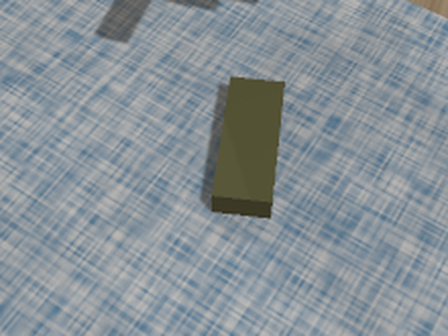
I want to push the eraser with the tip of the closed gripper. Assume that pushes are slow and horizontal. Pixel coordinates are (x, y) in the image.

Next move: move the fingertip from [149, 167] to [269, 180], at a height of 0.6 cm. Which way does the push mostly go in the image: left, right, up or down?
right

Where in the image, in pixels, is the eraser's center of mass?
[249, 144]

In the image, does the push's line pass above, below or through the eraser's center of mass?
Below it

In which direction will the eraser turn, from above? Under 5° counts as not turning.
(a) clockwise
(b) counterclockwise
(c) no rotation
b
